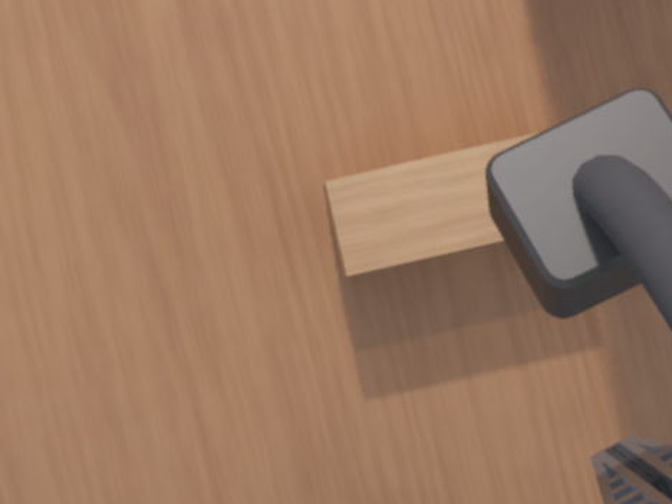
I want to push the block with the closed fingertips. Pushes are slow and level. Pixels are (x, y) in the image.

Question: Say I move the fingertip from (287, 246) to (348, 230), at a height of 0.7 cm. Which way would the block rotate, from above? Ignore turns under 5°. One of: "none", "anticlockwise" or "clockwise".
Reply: none
